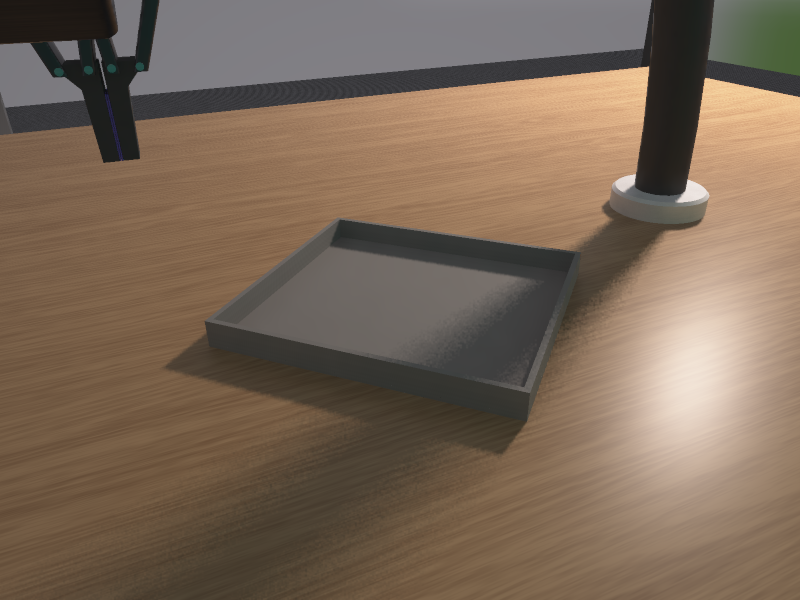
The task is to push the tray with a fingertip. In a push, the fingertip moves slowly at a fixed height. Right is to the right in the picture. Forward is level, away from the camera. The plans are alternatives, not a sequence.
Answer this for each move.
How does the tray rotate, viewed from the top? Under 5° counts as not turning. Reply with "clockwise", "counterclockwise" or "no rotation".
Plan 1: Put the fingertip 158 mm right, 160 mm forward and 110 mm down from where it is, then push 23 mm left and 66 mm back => counterclockwise
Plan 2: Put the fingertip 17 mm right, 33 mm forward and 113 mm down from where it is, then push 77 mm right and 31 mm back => counterclockwise
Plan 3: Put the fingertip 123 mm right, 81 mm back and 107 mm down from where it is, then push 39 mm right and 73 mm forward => no rotation
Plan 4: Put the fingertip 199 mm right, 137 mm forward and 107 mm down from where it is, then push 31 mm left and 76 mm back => counterclockwise
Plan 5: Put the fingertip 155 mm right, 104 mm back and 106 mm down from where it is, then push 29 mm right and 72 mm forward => counterclockwise
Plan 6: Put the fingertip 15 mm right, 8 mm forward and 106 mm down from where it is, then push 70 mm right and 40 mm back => counterclockwise
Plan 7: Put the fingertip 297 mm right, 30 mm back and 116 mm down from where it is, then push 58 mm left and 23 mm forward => no rotation
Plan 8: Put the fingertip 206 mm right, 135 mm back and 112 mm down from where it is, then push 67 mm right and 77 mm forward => counterclockwise
